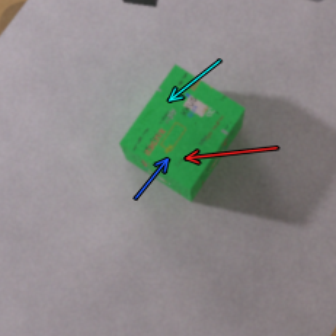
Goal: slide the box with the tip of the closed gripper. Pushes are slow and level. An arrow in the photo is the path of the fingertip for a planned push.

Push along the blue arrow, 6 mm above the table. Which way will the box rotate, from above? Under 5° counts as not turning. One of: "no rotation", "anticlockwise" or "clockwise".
no rotation
